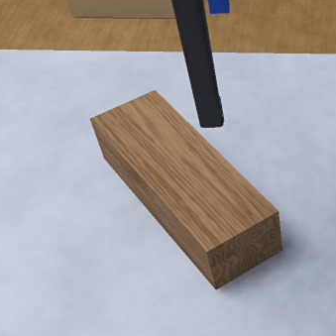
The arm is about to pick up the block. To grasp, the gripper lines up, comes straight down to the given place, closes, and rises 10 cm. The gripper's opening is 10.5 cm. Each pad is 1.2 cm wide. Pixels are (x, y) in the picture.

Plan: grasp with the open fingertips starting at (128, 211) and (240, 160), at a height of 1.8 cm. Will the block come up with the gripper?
Yes.
